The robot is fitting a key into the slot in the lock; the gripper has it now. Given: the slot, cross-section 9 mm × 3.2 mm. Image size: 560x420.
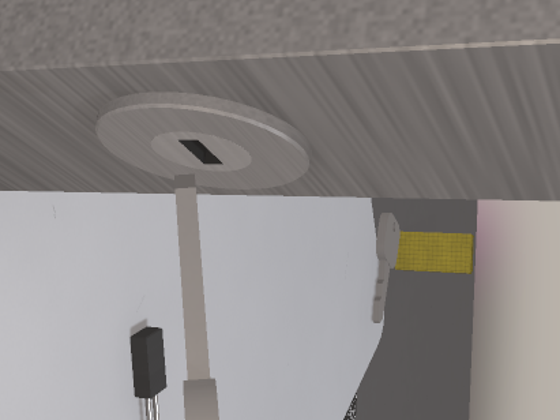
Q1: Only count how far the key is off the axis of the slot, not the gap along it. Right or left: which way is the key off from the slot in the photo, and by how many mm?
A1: Left, 1.5 mm
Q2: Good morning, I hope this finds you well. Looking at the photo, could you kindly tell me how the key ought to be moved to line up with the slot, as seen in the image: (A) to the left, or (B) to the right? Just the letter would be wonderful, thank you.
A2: B
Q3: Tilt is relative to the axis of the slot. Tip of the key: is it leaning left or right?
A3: Left.
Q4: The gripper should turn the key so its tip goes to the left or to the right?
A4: So the tip goes to the right.
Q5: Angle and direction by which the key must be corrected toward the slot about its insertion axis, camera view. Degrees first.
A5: 24° counterclockwise
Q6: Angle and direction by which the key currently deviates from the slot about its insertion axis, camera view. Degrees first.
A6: 24° clockwise
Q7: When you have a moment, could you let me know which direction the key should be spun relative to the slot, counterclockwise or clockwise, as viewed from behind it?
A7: Counterclockwise
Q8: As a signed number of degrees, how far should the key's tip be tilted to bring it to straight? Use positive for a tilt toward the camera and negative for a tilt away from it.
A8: +5°
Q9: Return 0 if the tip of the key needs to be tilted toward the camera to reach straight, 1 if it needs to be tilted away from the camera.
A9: 0
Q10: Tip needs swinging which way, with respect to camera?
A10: Toward the camera.
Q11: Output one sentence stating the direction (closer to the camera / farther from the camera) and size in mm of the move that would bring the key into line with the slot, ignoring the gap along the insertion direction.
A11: Move it 13.5 mm farther from the camera.
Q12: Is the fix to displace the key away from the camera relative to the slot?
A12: Yes
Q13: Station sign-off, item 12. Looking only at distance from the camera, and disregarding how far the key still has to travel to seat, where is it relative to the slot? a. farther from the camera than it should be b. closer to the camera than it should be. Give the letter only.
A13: b
